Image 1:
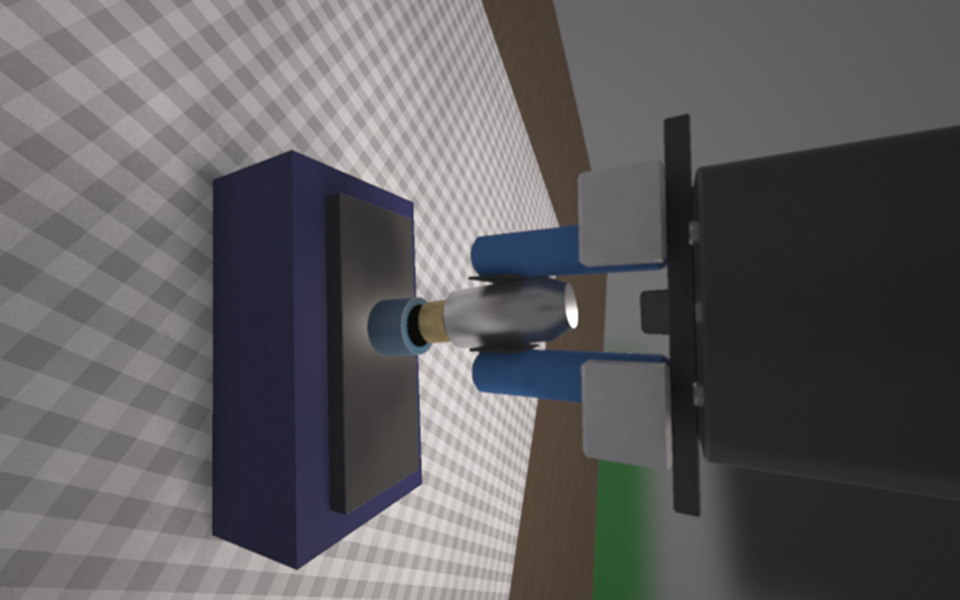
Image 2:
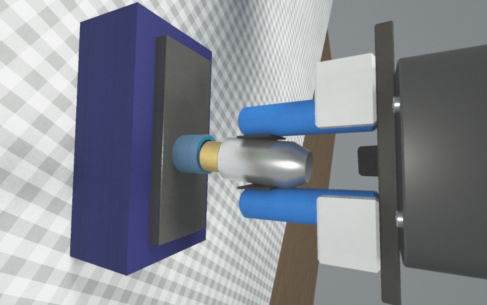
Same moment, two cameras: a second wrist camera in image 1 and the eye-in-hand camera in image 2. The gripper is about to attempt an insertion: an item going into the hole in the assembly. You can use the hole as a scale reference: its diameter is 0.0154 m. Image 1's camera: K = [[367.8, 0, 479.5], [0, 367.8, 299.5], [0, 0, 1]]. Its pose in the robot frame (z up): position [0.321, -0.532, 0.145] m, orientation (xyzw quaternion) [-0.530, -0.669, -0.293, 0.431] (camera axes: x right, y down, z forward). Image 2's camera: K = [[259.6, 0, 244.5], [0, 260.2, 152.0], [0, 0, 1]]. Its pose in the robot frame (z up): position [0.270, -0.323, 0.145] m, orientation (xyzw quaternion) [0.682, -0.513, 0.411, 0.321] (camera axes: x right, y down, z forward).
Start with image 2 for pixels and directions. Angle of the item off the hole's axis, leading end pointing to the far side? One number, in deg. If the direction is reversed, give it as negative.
0
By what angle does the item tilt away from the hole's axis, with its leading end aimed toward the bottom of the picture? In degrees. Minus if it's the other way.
-4
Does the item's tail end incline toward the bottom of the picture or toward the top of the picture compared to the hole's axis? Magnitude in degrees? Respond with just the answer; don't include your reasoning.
Down, 4 degrees
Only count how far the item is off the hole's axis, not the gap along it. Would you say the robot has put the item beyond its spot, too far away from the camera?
No
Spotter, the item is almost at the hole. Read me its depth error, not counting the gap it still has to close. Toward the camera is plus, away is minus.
+3 mm
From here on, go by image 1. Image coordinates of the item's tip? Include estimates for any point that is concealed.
(426, 323)
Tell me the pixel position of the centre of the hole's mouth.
(420, 325)
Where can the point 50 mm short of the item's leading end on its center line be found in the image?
(563, 306)
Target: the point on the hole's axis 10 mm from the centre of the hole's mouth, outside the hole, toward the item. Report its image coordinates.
(443, 324)
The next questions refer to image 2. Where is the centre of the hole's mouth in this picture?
(208, 154)
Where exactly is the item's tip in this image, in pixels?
(205, 155)
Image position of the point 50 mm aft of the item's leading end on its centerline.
(303, 166)
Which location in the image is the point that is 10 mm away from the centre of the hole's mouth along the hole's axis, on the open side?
(224, 154)
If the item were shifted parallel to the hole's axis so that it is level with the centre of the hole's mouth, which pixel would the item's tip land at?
(204, 155)
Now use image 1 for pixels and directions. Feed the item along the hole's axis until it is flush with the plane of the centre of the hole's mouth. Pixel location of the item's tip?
(425, 323)
